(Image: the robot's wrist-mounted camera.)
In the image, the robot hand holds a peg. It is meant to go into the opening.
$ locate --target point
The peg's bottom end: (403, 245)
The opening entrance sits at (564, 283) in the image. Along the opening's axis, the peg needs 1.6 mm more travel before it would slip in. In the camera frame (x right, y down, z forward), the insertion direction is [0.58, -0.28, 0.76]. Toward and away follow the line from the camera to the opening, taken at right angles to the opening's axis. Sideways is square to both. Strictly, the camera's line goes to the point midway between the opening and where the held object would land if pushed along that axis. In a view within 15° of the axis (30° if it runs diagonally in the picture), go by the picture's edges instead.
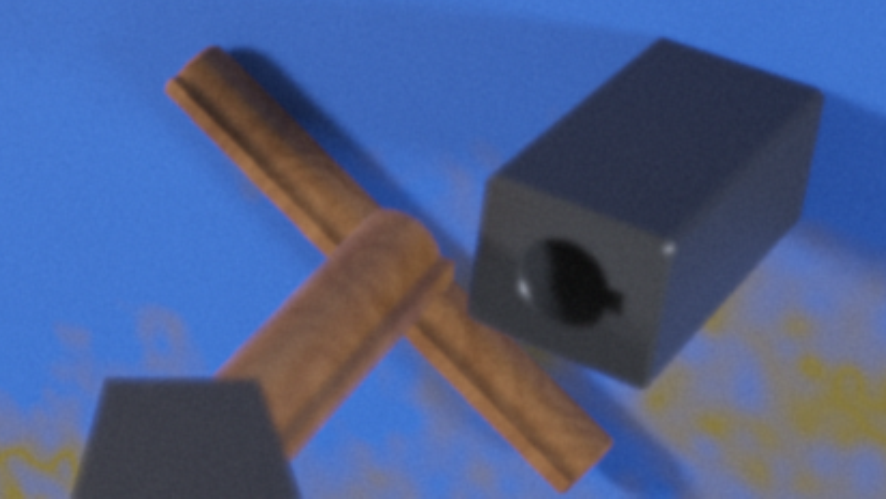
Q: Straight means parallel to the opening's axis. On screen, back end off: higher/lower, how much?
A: Lower, 5°

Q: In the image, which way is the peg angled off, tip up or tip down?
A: Tip up

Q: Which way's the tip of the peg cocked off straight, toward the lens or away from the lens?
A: Toward

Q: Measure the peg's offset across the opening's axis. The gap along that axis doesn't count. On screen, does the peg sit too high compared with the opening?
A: Yes

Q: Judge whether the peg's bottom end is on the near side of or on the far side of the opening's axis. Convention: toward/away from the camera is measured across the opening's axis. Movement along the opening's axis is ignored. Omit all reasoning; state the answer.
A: far side

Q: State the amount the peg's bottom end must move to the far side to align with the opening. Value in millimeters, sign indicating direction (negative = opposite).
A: -8.9

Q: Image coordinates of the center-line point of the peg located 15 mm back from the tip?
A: (312, 342)

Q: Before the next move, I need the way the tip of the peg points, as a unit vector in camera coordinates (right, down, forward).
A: [0.57, -0.40, 0.72]

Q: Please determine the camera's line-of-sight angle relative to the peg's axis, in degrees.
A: 45

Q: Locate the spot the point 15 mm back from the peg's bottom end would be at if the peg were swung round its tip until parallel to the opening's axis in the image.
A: (311, 321)

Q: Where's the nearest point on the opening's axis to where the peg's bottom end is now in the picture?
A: (555, 291)

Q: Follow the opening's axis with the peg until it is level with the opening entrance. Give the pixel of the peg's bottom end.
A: (412, 238)
